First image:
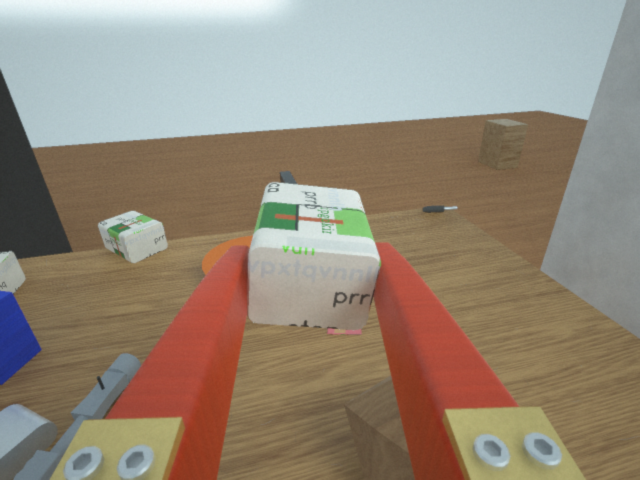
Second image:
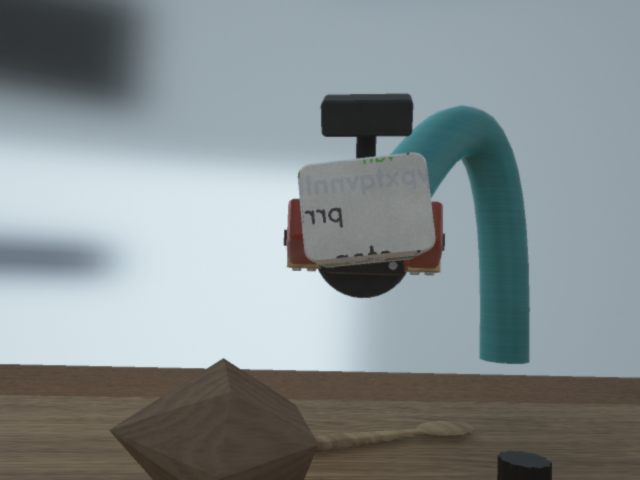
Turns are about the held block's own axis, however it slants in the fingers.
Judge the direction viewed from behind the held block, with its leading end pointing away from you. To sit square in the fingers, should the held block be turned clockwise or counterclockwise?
counterclockwise

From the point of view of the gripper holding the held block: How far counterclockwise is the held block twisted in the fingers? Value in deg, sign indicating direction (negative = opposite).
-7

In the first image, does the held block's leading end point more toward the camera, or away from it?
away

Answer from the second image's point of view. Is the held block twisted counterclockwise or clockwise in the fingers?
counterclockwise

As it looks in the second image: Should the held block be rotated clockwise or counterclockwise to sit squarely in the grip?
clockwise
